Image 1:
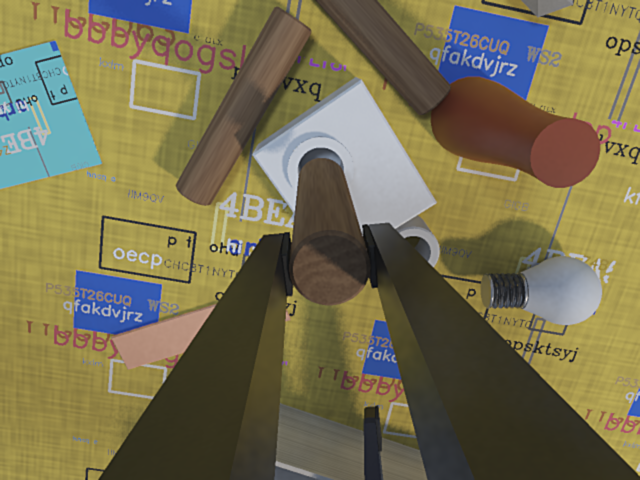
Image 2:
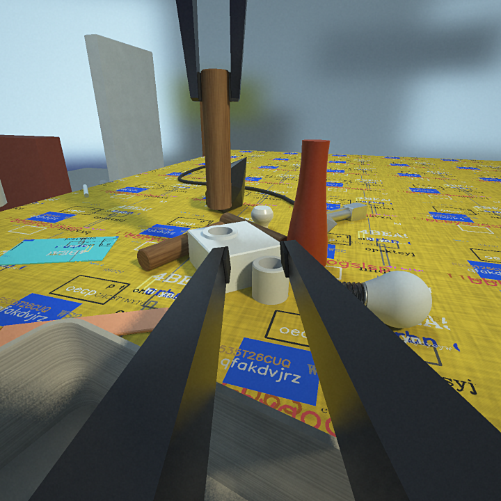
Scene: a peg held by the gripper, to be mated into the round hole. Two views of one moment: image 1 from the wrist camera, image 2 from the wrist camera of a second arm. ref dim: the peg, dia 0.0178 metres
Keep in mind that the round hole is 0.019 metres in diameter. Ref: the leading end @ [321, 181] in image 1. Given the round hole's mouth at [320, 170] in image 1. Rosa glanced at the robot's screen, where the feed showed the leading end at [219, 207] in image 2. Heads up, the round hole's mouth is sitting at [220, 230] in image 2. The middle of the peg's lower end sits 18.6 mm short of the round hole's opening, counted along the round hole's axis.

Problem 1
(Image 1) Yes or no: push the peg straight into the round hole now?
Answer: Yes. It's lined up and straight, so push it straight in.
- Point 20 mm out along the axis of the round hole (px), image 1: [321, 181]
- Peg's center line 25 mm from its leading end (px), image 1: [323, 197]
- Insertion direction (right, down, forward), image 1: [-0.02, -0.33, 0.94]
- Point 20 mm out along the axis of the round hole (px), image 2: [219, 205]
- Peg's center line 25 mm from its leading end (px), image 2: [218, 172]
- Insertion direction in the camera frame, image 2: [-0.01, 0.91, 0.41]
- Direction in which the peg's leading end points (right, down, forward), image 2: [-0.01, 0.92, 0.40]
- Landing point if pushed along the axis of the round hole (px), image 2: [220, 230]
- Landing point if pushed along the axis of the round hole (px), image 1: [320, 170]
